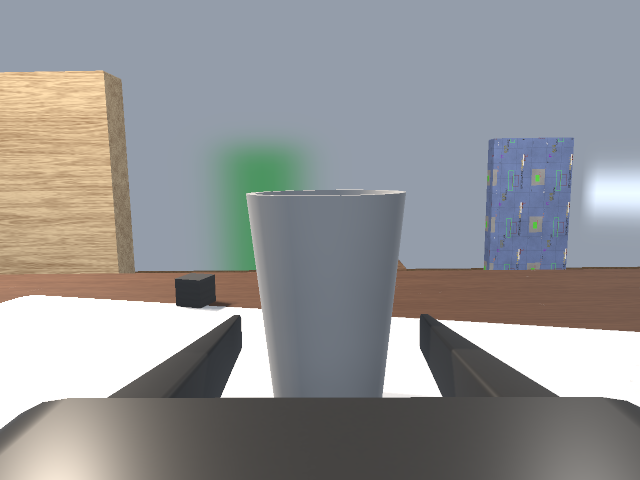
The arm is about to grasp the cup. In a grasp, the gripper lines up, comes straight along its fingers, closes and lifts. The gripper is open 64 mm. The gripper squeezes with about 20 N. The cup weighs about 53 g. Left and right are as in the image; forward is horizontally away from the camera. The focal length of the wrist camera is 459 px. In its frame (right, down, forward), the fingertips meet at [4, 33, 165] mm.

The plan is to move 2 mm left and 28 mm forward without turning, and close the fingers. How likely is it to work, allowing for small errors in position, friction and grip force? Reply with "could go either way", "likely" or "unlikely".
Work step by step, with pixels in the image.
Open fingertips: [248, 308] and [400, 307]
Their height above the table: 46 mm
Way in: clear.
The fingers overlap it by 28 mm from their tips.
Width at the pads: 54 mm
Once gripped, the pads press on it about 5° from head-on.
Weight: about 53 g
Center of mass: [327, 308]
The pads can hold that.
Answer: likely

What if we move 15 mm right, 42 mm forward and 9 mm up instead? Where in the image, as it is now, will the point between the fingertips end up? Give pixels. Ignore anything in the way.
[361, 280]

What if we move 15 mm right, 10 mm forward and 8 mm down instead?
[369, 342]

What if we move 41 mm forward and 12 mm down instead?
[329, 325]

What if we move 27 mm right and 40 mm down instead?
[403, 433]
